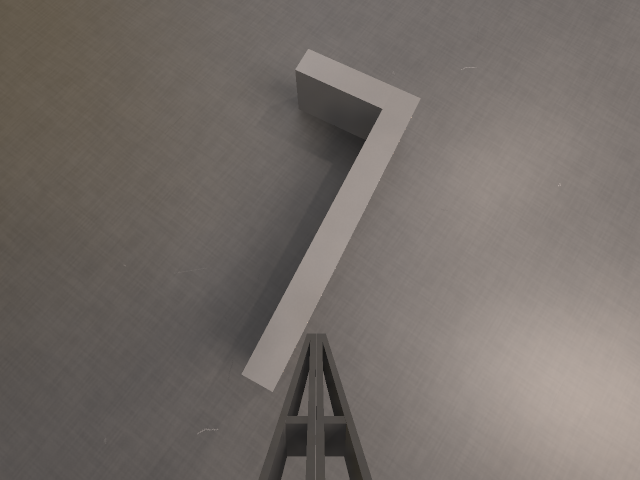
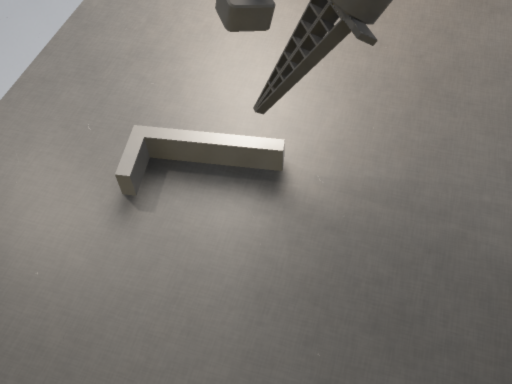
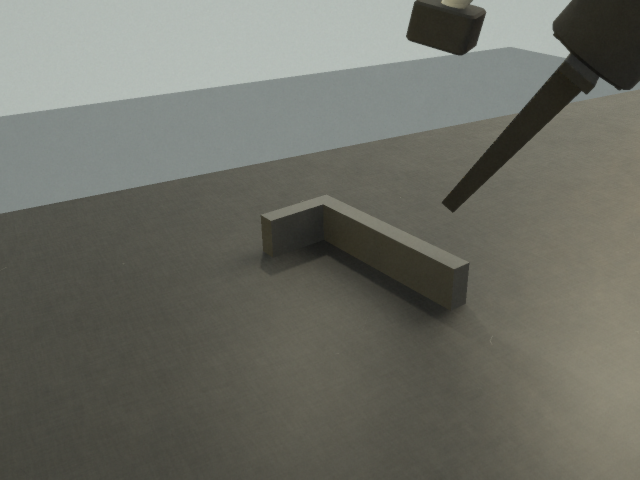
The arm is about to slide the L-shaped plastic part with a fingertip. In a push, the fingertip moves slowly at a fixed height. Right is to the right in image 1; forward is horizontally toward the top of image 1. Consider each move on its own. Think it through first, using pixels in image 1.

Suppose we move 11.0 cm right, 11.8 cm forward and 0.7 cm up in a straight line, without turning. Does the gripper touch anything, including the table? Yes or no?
Path of the gripper's tip: (316, 346) to (597, 31)
Height above the table: 6.1 cm to 6.8 cm
Nothing is in the way.
Answer: No

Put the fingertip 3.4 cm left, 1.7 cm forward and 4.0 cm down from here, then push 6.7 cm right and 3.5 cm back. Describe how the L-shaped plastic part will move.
Center of mass: (339, 195)
Path: (243, 298) to (390, 377)
Looking along the push, its line passes 6.8 cm right of the center of mass.
Pushing on the right turns it counterclockwise.
Answer: It slides, and turns counterclockwise by about 30° (seen from above).
